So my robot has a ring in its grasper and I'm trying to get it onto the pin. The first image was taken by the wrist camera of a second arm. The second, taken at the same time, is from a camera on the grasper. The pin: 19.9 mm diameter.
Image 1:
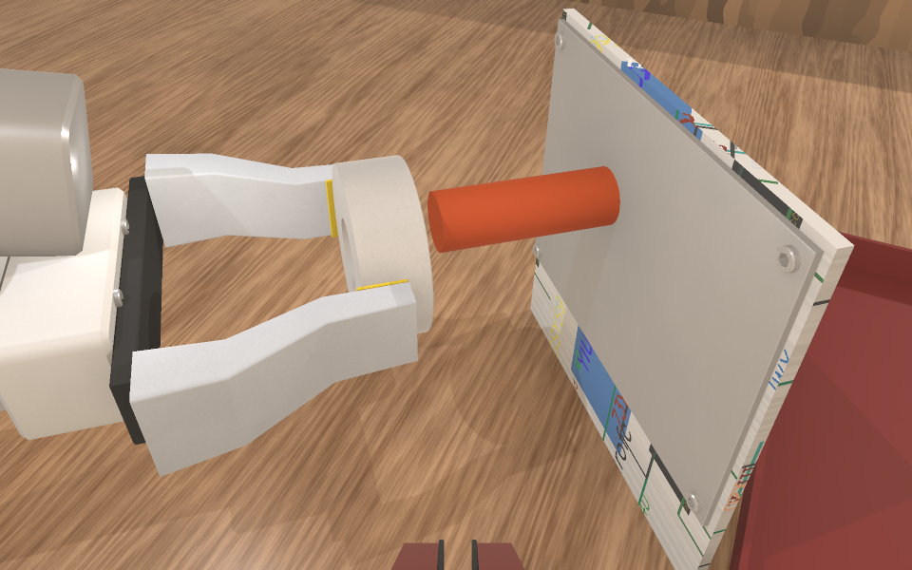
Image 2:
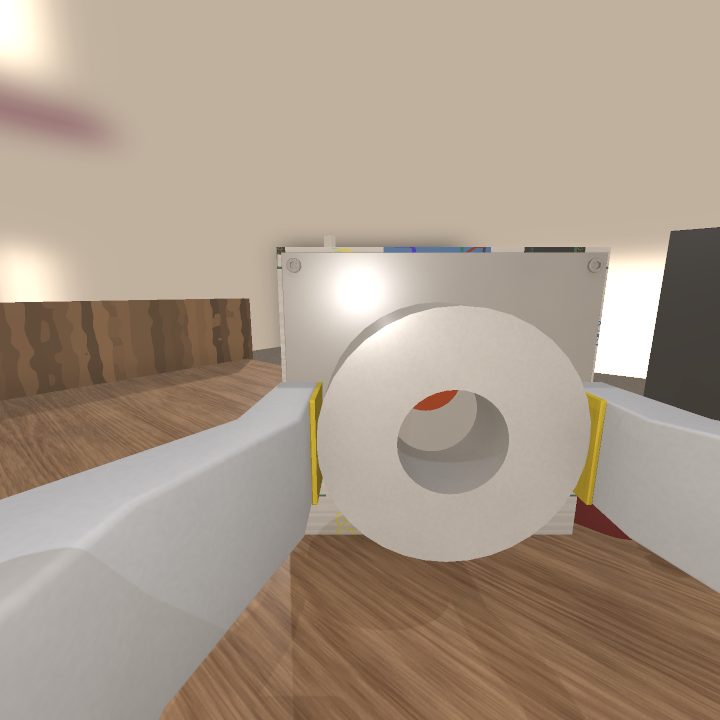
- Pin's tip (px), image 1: [435, 222]
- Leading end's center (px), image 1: [411, 244]
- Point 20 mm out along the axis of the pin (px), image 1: [373, 231]
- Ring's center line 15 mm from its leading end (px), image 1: [365, 251]
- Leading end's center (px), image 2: [433, 410]
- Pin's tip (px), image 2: [426, 377]
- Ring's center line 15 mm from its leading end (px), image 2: [446, 433]
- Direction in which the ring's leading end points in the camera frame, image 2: [0.00, -0.20, 0.98]
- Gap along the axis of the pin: 8 mm
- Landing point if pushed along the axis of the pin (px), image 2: [427, 401]
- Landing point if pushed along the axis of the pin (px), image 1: [435, 240]

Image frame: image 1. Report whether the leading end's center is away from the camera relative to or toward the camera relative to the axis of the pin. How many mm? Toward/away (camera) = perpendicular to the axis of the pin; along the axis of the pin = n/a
4 mm away

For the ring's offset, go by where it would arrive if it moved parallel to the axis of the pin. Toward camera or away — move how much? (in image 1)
4 mm toward the camera.
